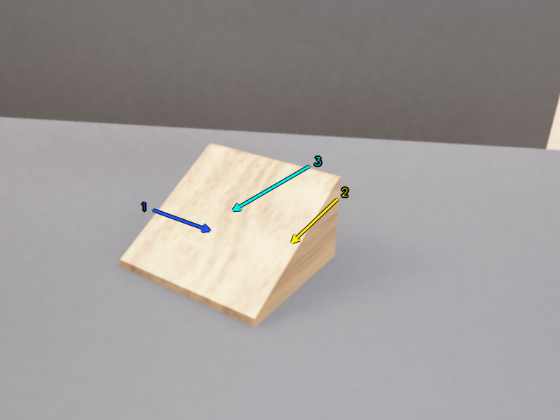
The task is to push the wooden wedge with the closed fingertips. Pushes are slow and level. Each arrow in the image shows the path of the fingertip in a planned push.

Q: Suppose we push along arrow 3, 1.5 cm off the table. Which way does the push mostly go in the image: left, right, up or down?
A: left

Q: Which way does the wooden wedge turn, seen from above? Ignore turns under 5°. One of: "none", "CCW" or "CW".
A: CCW
